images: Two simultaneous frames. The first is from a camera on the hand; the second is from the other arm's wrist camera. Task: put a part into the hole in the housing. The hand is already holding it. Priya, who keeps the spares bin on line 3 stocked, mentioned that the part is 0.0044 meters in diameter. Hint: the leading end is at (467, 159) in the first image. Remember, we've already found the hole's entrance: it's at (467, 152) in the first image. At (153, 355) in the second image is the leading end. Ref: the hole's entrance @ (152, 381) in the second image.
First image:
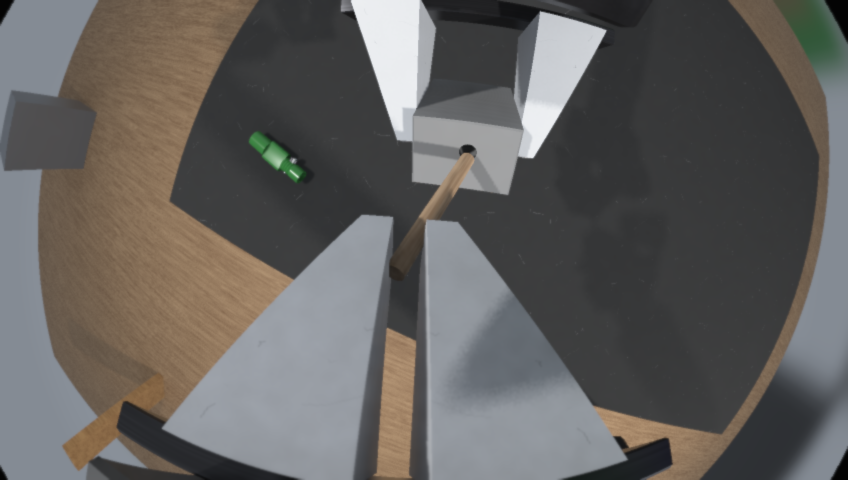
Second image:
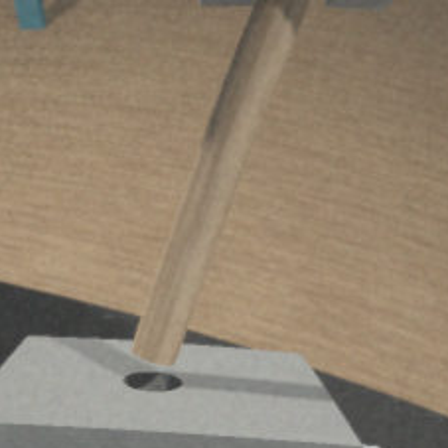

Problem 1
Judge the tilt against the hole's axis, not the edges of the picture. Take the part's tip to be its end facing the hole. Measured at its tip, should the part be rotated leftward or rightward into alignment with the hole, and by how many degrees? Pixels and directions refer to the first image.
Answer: Leftward, 14°
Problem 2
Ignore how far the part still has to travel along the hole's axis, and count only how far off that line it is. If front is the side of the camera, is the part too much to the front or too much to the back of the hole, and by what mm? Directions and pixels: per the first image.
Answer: Too much to the back, 1 mm.
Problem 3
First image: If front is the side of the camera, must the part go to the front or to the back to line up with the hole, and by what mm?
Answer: To the front, 1 mm.
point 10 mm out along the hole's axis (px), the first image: (466, 168)
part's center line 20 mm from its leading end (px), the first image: (444, 194)
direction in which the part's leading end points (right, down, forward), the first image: [0.41, -0.66, 0.63]
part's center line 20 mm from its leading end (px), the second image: (224, 151)
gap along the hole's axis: 0.2 cm
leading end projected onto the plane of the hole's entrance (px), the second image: (152, 376)
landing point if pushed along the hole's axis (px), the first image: (467, 155)
